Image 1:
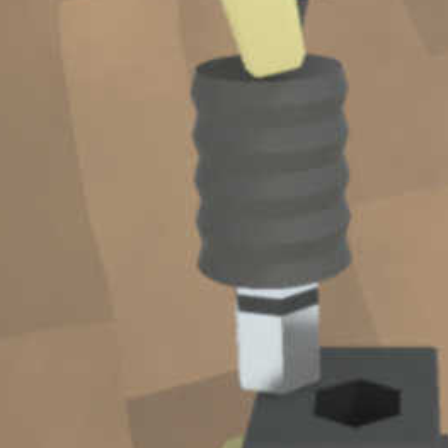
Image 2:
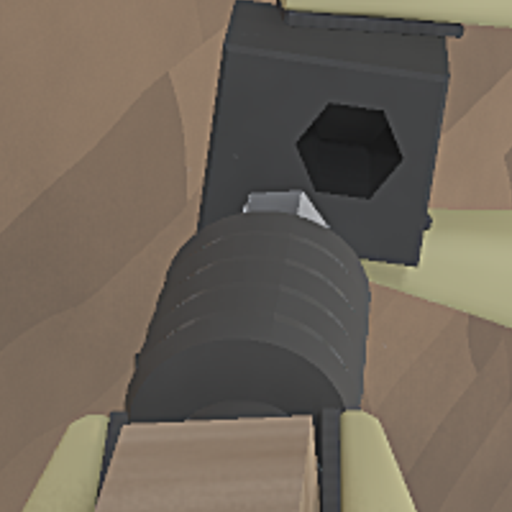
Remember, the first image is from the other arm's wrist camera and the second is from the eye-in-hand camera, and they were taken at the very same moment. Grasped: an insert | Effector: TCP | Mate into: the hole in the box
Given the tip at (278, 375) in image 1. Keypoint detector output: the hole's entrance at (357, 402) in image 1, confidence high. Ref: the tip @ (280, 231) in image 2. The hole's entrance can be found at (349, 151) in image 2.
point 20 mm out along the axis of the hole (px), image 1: (355, 255)
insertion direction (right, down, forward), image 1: [0.00, 0.98, 0.19]
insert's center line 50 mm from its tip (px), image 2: (228, 479)
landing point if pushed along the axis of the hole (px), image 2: (280, 229)
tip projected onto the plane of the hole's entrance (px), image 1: (278, 377)
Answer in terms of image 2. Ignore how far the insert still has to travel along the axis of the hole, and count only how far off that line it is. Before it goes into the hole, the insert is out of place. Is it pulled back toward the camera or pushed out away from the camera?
Pushed out
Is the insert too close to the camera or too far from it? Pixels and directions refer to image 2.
Too far
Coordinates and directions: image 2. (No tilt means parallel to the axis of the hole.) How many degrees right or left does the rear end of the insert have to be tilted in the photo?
2° right.
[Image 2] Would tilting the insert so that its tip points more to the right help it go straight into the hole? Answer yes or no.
no
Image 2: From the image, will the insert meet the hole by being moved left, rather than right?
No
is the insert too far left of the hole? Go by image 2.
yes
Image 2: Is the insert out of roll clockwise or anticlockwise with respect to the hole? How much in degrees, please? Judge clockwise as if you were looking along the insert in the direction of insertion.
anticlockwise, 13°
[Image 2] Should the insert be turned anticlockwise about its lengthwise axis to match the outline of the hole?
no
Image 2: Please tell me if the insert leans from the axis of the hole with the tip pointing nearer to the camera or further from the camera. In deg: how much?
0°
